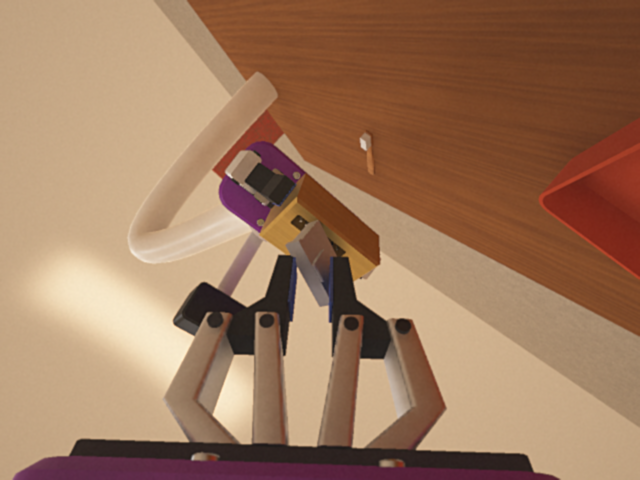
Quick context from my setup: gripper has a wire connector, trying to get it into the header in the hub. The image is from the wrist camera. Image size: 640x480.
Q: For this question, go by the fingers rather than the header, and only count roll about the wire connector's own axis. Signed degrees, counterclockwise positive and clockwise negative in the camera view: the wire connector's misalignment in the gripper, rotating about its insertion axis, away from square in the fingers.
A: 28.9°

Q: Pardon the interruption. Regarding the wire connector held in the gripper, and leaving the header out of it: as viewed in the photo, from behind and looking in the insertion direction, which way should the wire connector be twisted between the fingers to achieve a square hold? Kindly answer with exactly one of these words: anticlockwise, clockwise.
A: clockwise

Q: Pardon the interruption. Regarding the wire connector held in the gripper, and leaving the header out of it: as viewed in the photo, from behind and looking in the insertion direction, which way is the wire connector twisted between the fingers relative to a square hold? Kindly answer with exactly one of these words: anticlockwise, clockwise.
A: anticlockwise

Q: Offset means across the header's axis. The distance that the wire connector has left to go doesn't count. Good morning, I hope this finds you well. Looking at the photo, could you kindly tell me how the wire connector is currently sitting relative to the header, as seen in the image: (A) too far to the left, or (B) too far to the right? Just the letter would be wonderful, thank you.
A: B

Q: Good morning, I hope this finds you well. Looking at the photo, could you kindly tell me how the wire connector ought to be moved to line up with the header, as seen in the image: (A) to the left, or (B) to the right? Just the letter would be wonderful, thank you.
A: A

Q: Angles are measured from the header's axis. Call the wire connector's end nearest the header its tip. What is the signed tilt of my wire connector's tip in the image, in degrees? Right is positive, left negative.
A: 13.4°

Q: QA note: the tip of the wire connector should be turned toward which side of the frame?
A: Left

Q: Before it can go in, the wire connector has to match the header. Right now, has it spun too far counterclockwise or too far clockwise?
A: clockwise

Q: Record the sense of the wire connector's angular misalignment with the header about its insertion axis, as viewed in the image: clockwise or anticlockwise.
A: clockwise

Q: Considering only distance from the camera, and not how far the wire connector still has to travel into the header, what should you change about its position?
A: Move it closer to the camera

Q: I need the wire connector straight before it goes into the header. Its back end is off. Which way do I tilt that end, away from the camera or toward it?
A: Away from the camera.

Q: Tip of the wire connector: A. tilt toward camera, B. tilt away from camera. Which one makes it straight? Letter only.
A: A
